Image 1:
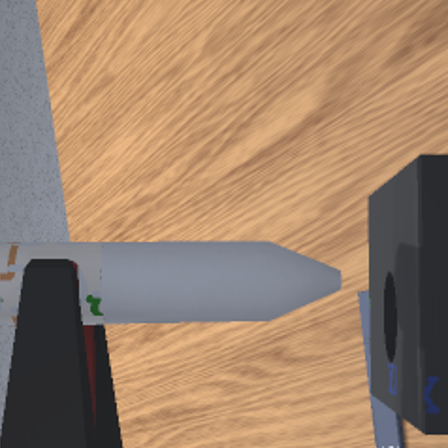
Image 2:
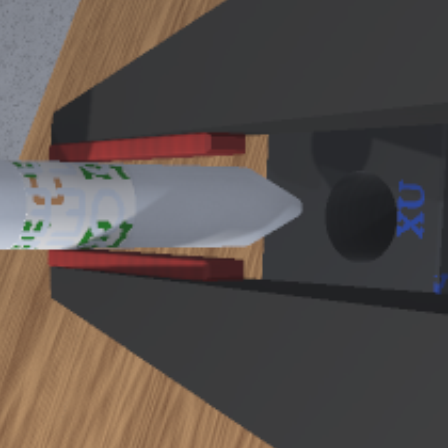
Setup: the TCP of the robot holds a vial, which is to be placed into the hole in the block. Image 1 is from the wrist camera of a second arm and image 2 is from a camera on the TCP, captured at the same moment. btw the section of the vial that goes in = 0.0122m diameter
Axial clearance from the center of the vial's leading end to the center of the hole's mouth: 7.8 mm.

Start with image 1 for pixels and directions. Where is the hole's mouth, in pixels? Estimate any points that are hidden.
[390, 317]
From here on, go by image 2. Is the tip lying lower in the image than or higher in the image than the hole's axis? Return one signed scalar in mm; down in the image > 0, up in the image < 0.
-2
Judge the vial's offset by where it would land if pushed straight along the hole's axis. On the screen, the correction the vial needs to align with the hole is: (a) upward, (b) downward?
(b) downward
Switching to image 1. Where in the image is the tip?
[340, 280]
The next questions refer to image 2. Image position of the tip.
[295, 207]
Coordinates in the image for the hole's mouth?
[359, 217]
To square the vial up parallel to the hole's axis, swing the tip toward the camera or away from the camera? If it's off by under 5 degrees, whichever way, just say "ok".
ok
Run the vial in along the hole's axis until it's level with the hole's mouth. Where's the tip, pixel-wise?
[331, 207]
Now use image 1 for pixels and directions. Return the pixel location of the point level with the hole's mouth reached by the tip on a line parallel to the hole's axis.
[390, 279]
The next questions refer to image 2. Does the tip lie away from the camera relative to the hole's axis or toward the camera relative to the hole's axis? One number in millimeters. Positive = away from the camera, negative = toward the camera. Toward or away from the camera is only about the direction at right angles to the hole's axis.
6
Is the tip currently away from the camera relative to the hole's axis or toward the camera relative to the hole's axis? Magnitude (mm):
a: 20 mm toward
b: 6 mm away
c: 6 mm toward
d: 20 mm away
b
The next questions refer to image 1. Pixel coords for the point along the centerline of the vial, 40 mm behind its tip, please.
[71, 283]
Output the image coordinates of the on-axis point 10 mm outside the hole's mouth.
[326, 318]
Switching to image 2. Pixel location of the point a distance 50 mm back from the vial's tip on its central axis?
[20, 205]
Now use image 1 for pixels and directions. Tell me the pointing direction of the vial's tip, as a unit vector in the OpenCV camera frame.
[0.99, -0.02, 0.15]
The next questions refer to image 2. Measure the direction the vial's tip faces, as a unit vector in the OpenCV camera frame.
[0.90, 0.00, 0.44]
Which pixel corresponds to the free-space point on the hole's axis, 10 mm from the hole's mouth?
[311, 217]
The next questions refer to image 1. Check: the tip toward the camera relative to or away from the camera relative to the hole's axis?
toward
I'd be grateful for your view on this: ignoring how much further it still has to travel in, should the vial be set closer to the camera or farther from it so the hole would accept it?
farther
